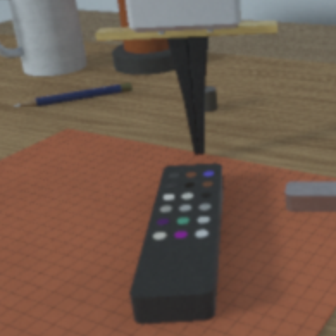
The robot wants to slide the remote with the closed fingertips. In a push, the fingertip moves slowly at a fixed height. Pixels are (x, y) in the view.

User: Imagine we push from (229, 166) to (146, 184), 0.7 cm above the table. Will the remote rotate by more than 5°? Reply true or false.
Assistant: true

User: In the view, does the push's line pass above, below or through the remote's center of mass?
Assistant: Above it

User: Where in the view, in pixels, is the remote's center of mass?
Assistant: (185, 229)
